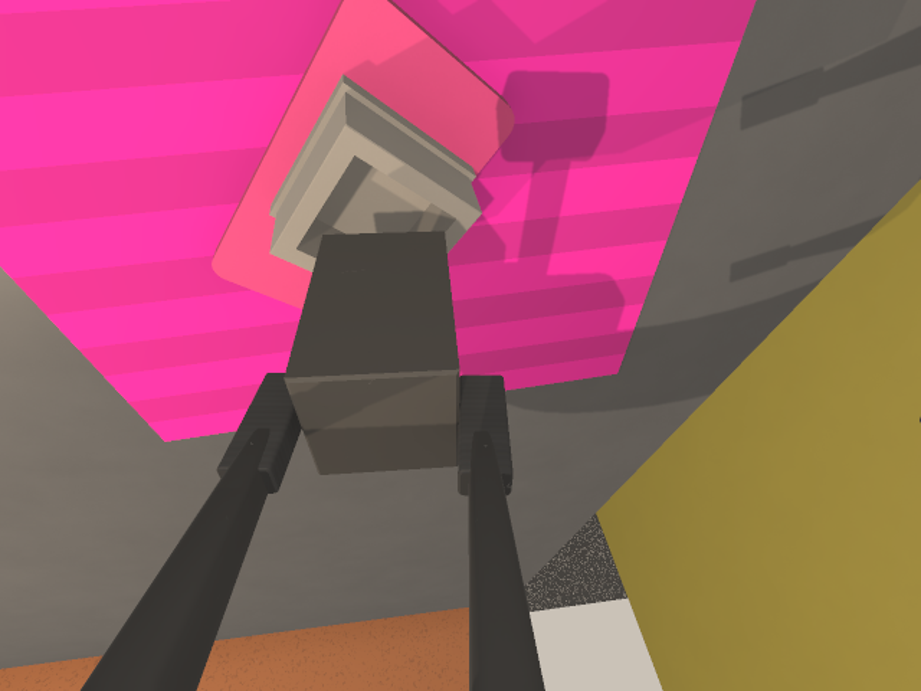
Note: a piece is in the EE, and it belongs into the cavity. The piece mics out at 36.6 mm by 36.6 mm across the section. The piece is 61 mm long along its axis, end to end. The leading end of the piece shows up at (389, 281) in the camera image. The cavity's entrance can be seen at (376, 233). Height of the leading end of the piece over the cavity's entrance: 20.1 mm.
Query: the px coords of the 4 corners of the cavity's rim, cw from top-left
(354, 155), (456, 218), (393, 294), (295, 249)
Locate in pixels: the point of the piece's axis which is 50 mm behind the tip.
(383, 395)
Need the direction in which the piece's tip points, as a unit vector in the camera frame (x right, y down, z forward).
[-0.08, -0.68, 0.73]
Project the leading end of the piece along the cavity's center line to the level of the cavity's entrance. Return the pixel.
(386, 245)
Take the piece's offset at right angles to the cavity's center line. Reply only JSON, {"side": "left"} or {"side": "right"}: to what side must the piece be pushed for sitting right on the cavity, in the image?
{"side": "left"}
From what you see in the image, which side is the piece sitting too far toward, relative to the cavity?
The right
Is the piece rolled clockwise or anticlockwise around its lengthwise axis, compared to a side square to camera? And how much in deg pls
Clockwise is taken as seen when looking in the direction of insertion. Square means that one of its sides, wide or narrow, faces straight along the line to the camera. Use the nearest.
anticlockwise, 8 deg
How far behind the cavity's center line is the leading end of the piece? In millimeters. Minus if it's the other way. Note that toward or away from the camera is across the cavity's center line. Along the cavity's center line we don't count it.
5.2
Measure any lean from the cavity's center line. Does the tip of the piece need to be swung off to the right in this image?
No.
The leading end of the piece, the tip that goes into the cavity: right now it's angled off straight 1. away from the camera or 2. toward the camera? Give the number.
1
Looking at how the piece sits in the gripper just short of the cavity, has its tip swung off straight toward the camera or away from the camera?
Its tip has swung 4° away from the camera.
